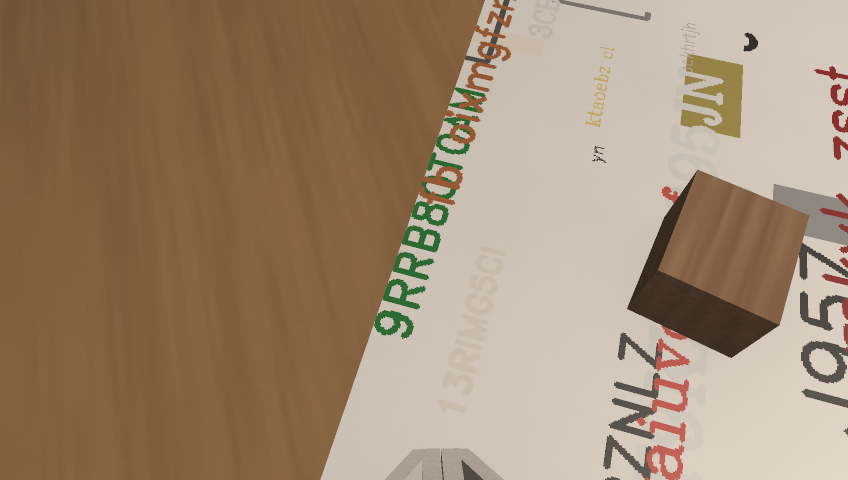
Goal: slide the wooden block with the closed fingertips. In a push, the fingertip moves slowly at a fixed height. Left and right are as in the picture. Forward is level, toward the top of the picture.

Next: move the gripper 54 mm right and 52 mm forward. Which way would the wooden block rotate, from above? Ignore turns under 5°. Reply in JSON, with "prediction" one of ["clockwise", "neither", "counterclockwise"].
{"prediction": "clockwise"}
